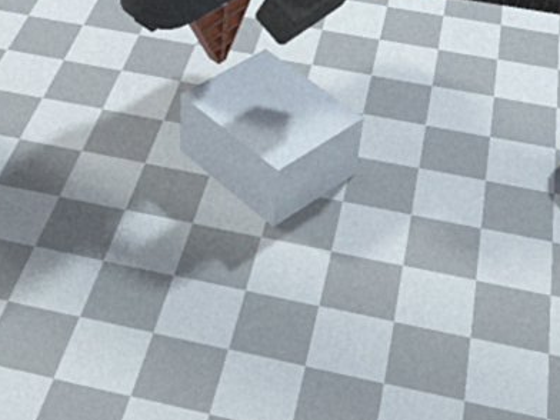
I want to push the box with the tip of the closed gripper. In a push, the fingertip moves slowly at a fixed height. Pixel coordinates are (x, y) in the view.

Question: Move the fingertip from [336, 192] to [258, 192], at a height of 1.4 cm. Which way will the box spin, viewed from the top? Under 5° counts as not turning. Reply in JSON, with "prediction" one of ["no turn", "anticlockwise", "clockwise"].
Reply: {"prediction": "clockwise"}
